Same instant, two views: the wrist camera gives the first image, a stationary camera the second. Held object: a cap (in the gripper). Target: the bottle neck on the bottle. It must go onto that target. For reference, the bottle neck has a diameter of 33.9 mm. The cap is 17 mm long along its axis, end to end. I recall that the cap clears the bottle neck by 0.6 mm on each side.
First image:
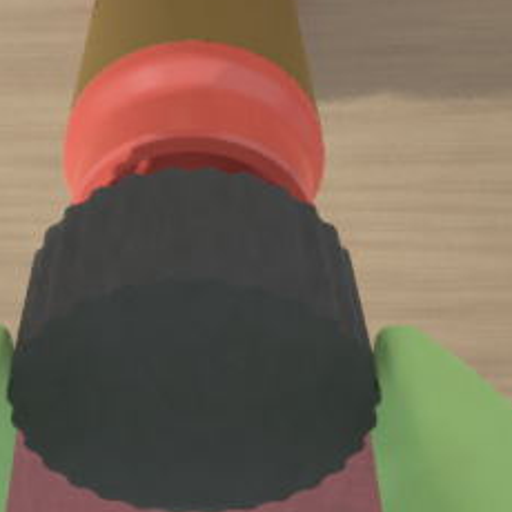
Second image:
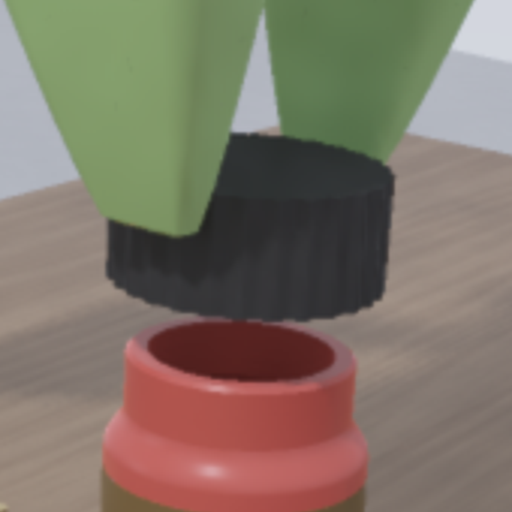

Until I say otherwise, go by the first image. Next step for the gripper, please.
It's lined up and straight, so guide it straight on.
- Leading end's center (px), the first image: (191, 292)
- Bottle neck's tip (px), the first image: (192, 232)
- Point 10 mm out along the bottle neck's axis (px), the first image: (192, 287)
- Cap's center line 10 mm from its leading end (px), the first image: (191, 357)
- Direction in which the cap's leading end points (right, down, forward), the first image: [0.03, -0.55, 0.84]
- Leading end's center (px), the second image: (246, 279)
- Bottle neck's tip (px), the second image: (242, 350)
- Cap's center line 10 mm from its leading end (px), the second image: (250, 212)
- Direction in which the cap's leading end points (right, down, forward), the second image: [-0.09, 0.92, 0.38]
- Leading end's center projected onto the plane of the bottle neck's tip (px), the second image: (242, 350)
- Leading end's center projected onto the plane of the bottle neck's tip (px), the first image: (191, 233)
